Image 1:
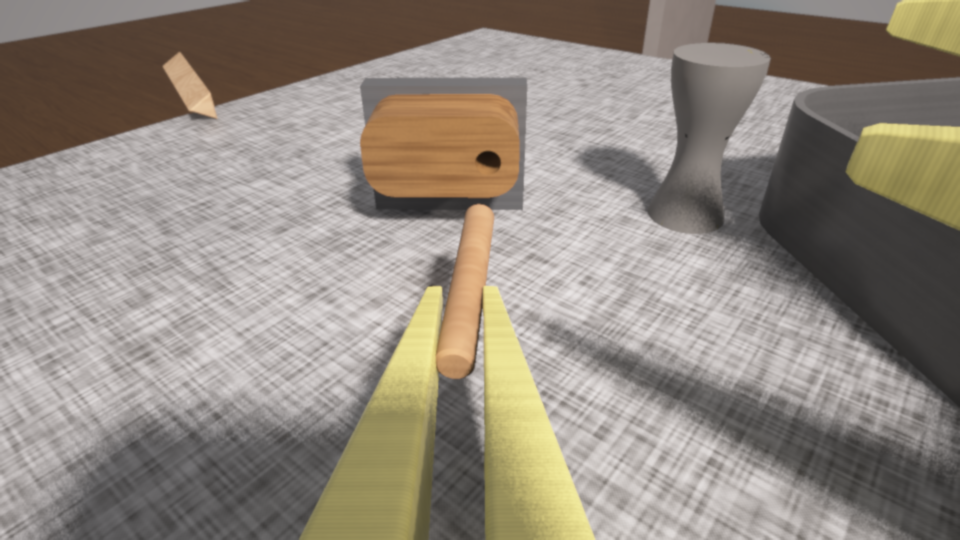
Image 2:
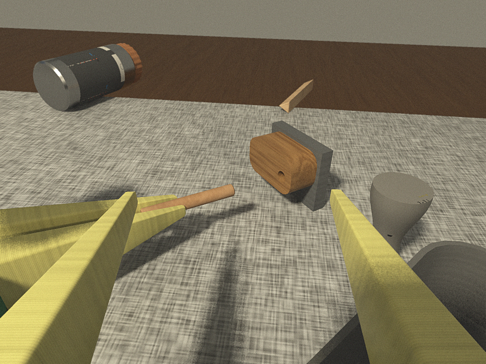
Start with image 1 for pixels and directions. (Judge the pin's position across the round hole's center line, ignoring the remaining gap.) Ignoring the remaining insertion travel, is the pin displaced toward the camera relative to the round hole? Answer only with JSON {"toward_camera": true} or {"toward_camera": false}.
{"toward_camera": true}
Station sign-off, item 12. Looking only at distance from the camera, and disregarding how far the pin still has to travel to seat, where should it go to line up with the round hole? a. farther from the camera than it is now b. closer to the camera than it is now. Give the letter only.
a
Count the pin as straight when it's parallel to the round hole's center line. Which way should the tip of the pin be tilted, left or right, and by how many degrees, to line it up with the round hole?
Left, 3 degrees
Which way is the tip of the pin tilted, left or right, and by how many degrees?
Right, 3 degrees
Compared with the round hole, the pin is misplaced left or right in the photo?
Left
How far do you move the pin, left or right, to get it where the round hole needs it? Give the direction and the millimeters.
1 mm right
